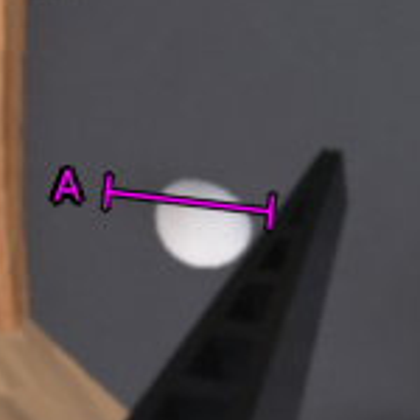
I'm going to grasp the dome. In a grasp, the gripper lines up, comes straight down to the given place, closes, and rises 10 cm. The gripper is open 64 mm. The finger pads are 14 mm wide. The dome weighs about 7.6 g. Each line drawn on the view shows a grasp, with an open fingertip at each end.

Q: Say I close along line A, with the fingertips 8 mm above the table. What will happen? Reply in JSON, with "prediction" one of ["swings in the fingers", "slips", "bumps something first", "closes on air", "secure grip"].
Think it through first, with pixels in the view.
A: Open fingertips: (107, 191) and (270, 211)
Way in: clear.
The fingers overlap it by 9 mm from their tips.
They meet a corner or a slope.
That's too steep for friction to hold.
Answer: {"prediction": "slips"}
